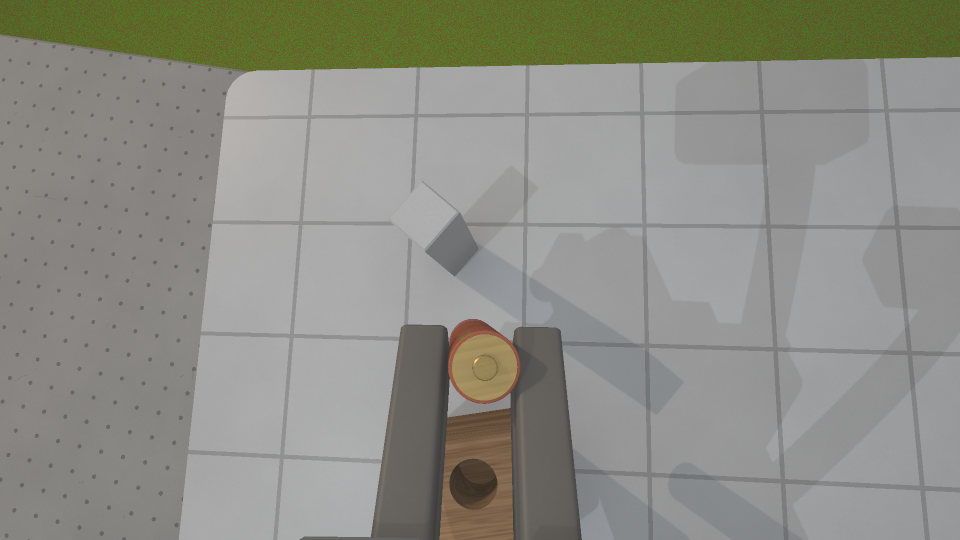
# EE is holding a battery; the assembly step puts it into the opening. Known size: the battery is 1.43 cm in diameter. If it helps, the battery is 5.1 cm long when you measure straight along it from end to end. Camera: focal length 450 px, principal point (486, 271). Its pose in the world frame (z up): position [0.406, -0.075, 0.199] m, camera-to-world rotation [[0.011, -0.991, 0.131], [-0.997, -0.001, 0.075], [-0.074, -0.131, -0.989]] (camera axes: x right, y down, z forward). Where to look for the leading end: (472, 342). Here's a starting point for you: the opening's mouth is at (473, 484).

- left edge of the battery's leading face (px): (449, 342)
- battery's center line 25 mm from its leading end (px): (477, 351)
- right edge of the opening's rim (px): (497, 484)
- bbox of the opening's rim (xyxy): [449, 458, 497, 509]
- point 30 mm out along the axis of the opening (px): (461, 523)
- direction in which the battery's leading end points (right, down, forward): [-0.08, 0.06, 1.00]
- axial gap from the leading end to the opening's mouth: 11.4 mm
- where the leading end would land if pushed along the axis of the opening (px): (476, 341)
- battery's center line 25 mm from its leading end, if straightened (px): (462, 344)
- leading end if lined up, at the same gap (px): (469, 497)

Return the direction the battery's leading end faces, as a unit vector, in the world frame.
[0.07, 0.15, -0.99]

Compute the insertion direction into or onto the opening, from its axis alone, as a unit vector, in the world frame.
[0.00, 0.00, -1.00]

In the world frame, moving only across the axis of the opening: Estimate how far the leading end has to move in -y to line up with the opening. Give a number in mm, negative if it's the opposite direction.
-0.3

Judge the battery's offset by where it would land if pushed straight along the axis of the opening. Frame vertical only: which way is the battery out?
Toward the top

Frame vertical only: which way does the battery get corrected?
Toward the bottom

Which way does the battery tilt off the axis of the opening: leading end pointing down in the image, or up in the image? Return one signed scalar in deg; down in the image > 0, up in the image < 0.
-4

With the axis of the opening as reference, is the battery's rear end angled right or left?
right
